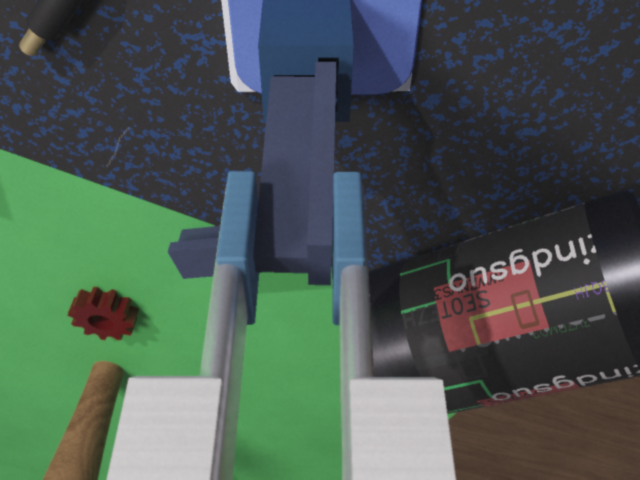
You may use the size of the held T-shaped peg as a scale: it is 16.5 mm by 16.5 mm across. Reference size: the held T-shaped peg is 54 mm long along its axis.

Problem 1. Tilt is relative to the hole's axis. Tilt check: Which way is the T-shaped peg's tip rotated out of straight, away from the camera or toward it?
The tip is rotated 8.8° toward the camera.
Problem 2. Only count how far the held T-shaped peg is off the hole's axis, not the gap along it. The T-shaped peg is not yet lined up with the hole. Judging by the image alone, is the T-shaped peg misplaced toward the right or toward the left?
Toward the left
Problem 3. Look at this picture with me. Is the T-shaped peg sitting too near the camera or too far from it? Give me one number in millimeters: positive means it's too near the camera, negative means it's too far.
+0.7 mm
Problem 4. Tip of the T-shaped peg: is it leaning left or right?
Right.
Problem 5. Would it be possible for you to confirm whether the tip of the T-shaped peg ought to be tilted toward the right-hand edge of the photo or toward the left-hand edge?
It ought to be tilted toward the left-hand edge.
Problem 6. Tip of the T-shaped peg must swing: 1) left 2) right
1
